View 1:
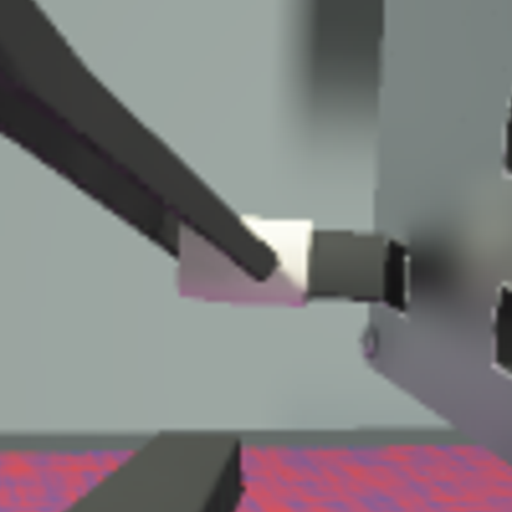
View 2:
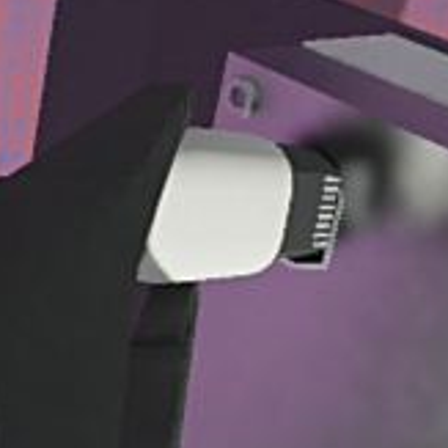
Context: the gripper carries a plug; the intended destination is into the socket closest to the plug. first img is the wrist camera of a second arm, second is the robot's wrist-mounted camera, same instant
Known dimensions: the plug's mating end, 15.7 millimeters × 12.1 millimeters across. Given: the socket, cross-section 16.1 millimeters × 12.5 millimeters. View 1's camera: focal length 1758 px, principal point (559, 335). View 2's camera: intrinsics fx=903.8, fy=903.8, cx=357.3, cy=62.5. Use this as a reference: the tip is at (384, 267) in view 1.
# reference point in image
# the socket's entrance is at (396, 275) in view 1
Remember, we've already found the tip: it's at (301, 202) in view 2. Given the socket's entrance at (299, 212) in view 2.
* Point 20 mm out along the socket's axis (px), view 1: (291, 273)
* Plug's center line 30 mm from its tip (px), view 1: (222, 260)
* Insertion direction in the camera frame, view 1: [0.94, 0.01, 0.35]
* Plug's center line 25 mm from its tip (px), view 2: (188, 201)
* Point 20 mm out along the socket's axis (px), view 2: (206, 243)
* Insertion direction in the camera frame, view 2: [0.57, -0.07, 0.82]
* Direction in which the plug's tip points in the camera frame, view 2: [0.51, 0.13, 0.85]
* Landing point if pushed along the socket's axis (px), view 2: (308, 200)
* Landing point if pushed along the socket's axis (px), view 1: (393, 268)
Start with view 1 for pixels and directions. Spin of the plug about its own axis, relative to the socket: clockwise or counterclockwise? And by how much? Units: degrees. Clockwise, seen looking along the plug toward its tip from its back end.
Counterclockwise, 10.6 degrees
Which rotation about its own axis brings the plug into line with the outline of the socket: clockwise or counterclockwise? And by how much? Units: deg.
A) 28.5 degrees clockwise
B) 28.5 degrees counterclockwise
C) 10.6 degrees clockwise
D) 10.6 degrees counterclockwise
C
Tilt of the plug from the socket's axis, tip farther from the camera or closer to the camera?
Closer
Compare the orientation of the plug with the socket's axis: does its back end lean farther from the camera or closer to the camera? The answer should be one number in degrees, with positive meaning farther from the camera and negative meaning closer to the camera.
12.1
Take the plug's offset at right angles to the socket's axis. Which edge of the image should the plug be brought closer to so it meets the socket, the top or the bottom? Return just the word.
bottom
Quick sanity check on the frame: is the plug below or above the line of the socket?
Above
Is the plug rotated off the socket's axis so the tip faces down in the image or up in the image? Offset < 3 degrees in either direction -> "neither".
neither
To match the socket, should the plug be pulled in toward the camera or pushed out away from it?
Pulled in
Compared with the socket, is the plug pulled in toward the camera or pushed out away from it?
Pushed out
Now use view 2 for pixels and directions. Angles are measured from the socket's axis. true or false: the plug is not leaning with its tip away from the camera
false
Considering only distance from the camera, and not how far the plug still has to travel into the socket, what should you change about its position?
Move it farther from the camera
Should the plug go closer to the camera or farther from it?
Farther
